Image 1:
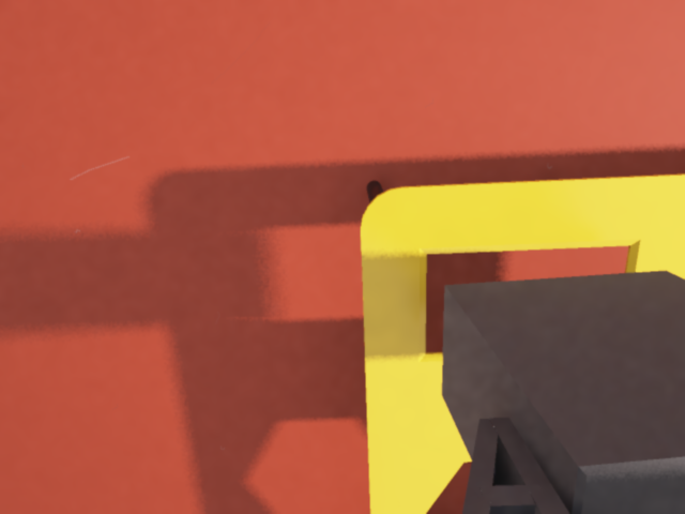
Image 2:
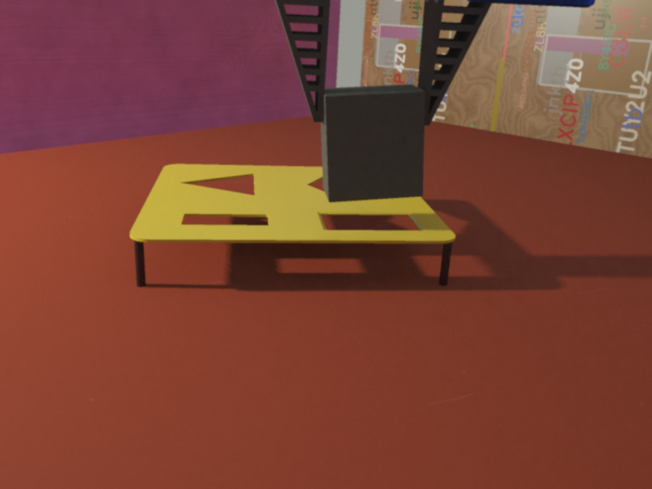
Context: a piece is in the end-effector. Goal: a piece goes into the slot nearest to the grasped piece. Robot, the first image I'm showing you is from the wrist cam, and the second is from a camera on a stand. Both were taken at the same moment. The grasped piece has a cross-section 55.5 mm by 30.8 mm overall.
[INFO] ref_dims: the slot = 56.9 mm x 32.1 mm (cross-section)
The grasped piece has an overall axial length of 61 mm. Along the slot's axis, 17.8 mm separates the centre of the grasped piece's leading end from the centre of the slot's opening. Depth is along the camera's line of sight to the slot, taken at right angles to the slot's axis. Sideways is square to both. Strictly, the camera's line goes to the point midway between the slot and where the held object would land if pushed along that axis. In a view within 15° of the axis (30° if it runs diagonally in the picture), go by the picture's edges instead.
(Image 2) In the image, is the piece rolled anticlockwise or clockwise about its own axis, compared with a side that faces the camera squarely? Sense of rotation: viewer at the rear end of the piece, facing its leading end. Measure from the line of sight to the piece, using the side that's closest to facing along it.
Anticlockwise

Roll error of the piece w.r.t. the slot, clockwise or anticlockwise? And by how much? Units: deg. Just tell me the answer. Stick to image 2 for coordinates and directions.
0°

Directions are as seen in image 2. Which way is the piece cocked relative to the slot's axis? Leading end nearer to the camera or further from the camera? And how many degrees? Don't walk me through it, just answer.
Further, 1°

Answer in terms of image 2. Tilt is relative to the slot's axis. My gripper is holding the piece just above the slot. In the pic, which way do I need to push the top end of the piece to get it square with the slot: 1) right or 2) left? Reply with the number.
1

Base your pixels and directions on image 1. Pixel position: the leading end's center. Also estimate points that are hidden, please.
[549, 332]

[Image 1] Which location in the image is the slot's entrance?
[524, 303]

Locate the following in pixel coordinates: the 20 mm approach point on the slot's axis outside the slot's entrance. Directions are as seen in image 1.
[552, 336]

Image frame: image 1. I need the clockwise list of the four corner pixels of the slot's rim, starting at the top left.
[426, 255], [632, 246], [616, 348], [425, 355]

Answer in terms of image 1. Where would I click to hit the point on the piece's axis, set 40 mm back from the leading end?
[657, 438]

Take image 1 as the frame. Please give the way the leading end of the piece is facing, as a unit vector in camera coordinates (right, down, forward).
[-0.08, -0.32, 0.94]

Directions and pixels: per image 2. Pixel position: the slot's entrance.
[369, 220]

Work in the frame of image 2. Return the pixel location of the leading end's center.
[371, 192]

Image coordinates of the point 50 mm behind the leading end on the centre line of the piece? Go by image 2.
[370, 109]

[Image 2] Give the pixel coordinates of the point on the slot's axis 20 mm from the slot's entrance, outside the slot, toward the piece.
[371, 189]

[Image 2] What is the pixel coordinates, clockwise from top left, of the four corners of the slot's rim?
[320, 212], [408, 213], [421, 229], [326, 228]

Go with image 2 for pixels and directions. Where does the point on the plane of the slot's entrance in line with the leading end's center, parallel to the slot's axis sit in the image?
[369, 220]

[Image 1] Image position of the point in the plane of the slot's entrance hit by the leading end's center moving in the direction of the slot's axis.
[524, 303]
